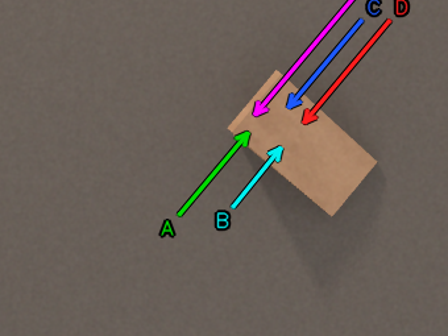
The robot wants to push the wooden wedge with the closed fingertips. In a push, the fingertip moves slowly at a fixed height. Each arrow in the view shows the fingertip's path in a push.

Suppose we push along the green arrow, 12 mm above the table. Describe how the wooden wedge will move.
It slides, and turns clockwise by about 25° (seen from above).
